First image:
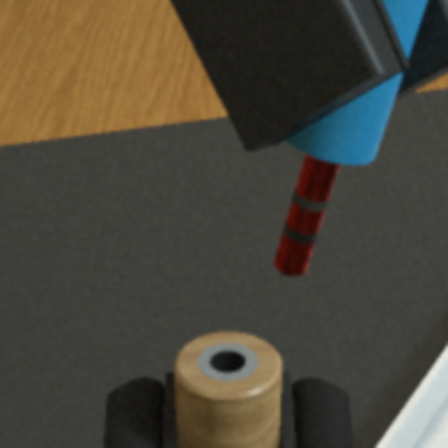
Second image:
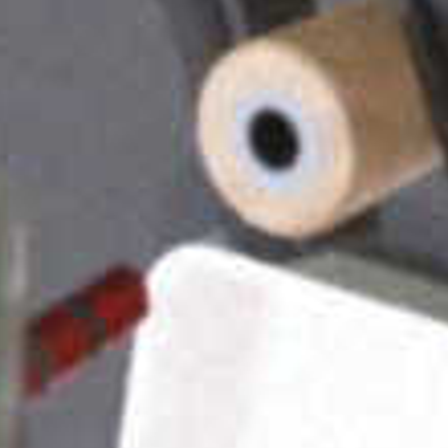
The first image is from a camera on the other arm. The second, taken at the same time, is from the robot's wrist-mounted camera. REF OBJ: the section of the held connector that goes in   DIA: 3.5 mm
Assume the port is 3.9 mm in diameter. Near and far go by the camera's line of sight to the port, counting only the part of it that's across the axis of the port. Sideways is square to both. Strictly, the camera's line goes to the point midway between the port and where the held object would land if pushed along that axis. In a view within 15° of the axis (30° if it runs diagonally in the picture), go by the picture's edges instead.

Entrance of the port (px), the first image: (227,361)
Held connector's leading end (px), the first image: (288,271)
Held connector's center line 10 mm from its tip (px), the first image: (315,181)
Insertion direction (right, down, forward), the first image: [0.02, 0.76, 0.65]
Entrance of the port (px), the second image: (273,139)
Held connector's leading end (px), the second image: (137,288)
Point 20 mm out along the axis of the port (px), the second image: (47,247)
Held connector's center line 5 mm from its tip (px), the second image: (70,333)
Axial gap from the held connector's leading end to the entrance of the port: 8.3 mm
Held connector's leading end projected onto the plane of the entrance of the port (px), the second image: (224,242)
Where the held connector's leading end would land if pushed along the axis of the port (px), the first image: (286,336)

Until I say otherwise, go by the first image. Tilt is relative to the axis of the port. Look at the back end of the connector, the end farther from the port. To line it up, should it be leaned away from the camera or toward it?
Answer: Toward it

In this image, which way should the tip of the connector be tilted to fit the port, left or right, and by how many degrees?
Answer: Right, 14 degrees

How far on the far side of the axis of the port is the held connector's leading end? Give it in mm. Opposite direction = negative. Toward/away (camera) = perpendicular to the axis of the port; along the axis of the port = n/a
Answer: 4.5

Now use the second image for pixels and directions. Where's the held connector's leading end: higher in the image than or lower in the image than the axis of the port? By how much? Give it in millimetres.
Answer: 3.8 mm lower
